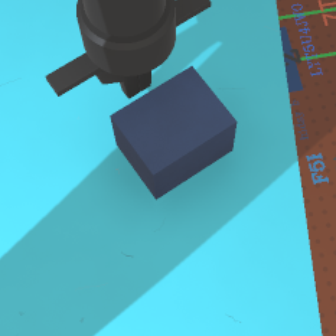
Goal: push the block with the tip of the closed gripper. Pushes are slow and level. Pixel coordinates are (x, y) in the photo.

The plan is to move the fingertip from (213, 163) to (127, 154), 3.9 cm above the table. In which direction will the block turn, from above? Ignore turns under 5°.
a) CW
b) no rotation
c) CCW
a

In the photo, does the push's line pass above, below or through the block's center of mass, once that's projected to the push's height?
Below it

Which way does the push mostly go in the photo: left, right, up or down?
left
